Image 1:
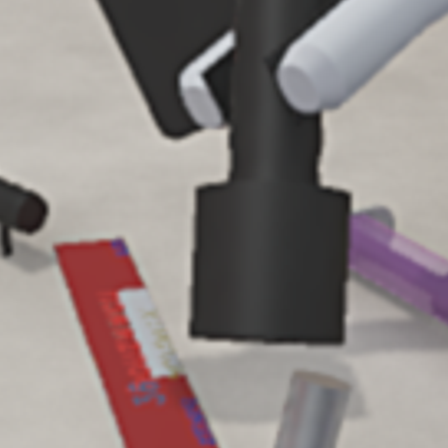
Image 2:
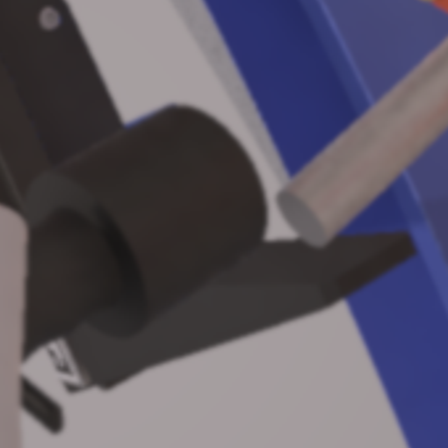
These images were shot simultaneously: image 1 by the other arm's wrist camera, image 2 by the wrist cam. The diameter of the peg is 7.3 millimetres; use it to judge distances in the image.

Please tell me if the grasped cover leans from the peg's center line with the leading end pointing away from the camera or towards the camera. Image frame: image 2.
Away
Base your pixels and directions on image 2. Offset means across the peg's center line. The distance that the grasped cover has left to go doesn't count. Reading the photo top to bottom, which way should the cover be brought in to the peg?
Toward the bottom
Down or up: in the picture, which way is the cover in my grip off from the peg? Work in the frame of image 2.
up
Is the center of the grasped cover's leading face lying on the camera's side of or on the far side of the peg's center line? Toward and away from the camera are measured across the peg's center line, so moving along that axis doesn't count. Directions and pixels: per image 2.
Far side
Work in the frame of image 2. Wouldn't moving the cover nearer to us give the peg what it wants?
Yes
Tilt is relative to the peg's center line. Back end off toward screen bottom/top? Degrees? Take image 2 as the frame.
Toward screen top, 6°
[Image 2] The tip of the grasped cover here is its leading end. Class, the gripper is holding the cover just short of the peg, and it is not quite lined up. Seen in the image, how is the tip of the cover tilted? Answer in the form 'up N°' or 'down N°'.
down 6°
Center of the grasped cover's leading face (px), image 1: [266, 342]
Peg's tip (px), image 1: [322, 379]
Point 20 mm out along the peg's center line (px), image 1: [364, 214]
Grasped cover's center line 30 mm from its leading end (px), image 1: [278, 78]
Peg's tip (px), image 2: [300, 218]
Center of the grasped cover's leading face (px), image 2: [206, 181]
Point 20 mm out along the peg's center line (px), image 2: [158, 344]
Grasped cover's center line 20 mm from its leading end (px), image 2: [61, 271]
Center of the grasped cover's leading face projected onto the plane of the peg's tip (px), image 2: [233, 159]
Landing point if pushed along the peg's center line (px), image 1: [258, 375]
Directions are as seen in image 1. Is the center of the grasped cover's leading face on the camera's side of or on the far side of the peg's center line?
Camera's side
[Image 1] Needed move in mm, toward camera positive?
-7 mm
